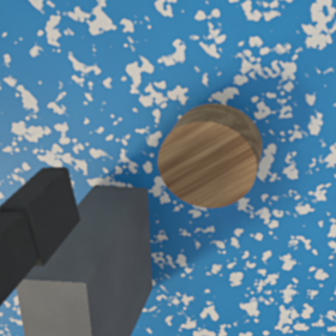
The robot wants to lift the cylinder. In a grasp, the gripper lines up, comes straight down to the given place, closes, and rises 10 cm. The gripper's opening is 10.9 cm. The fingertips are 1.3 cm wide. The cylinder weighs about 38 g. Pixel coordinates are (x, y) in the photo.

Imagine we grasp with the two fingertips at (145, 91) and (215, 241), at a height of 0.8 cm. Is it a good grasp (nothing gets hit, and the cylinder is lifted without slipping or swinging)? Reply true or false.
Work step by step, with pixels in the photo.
Way in: clear.
The fingers overlap it by 1.8 cm from their tips.
They meet a corner or a slope.
That's too steep for friction to hold.
Answer: false
